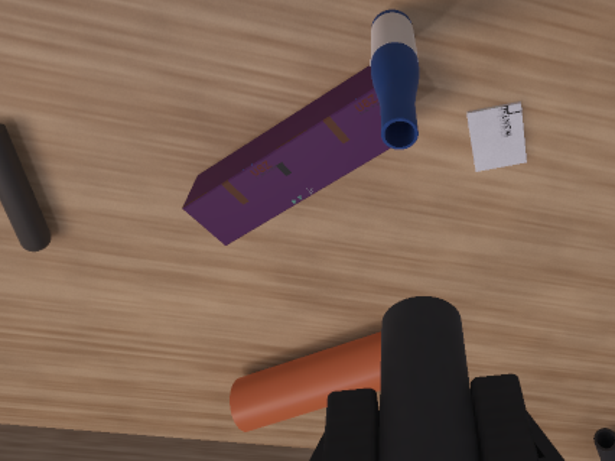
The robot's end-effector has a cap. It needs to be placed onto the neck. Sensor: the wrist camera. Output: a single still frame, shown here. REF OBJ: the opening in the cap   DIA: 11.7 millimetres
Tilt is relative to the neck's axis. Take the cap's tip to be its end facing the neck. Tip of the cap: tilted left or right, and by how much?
Right by 2°
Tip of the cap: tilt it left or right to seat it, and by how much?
Left by 2°
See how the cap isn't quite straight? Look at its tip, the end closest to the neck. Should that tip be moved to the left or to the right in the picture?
Left
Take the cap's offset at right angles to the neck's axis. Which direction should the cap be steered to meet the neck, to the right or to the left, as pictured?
It should be steered to the left.
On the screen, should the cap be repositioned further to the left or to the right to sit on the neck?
It should be repositioned further to the left.
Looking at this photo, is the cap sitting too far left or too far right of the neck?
It's sitting too far right.
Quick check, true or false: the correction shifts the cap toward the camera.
True
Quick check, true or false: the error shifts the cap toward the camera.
False
